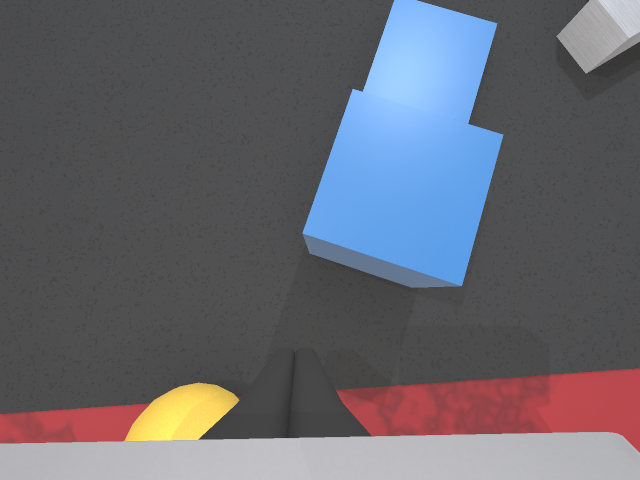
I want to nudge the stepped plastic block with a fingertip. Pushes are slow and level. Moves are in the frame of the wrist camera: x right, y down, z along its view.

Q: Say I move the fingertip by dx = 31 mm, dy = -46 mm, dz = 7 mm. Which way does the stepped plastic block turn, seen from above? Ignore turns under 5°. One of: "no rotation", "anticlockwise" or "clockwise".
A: no rotation
